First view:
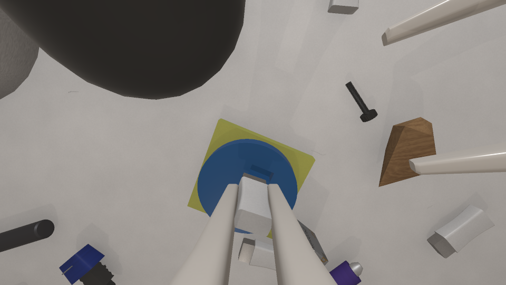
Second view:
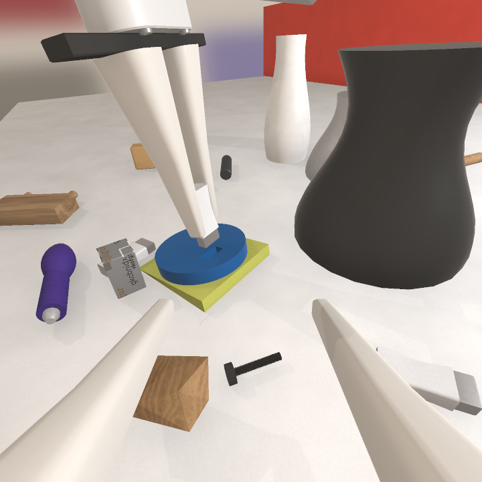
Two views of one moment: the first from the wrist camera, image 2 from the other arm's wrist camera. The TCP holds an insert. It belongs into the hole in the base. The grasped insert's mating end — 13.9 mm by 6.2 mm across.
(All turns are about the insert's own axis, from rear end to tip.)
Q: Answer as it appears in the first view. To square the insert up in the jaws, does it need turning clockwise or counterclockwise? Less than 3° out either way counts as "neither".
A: Counterclockwise
